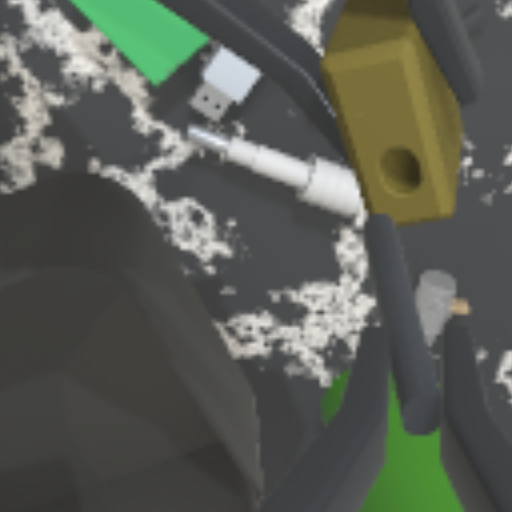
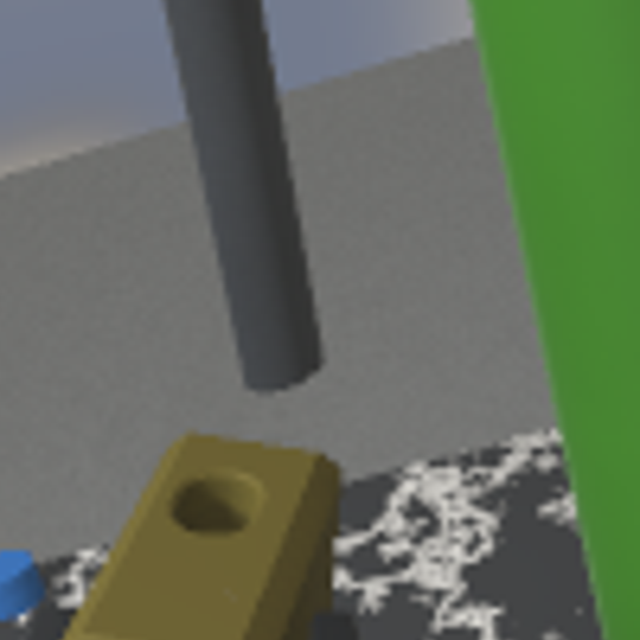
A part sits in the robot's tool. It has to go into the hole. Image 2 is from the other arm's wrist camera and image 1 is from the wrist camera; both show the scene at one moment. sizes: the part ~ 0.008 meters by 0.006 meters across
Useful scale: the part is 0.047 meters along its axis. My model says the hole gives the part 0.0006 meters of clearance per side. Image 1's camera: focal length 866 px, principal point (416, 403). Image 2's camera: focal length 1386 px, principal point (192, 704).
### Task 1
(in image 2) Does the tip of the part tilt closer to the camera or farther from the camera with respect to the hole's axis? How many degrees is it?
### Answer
7 deg closer

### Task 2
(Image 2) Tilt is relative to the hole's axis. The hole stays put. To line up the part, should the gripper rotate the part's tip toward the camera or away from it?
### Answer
Rotate the tip 7° away from the camera.

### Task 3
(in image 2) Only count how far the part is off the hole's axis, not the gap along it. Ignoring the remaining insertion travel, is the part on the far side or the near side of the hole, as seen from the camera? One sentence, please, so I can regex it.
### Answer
It is on the far side.

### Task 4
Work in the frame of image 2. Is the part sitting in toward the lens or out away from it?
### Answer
out

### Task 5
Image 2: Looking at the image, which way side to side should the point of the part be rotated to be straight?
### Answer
Left

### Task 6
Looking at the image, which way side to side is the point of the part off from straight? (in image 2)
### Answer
Right

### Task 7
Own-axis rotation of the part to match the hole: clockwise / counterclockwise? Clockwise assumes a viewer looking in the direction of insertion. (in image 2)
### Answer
counterclockwise

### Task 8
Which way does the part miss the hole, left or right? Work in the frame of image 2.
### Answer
right

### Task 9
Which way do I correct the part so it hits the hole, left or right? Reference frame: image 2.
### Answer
left

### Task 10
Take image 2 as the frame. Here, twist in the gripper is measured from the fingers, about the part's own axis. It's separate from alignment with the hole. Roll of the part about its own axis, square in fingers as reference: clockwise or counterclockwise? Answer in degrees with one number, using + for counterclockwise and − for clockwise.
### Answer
0
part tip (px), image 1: (378, 232)
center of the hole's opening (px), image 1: (400, 172)
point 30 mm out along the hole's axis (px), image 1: (380, 266)
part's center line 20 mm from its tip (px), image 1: (394, 299)
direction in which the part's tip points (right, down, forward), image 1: [-0.16, -0.68, 0.71]
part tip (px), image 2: (284, 371)
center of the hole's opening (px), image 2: (217, 501)
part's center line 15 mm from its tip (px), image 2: (250, 194)
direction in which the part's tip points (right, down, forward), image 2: [0.22, 0.80, 0.56]
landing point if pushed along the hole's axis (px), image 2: (279, 475)
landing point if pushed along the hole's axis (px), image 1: (385, 202)

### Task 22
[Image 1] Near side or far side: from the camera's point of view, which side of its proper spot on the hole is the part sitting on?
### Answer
Far side
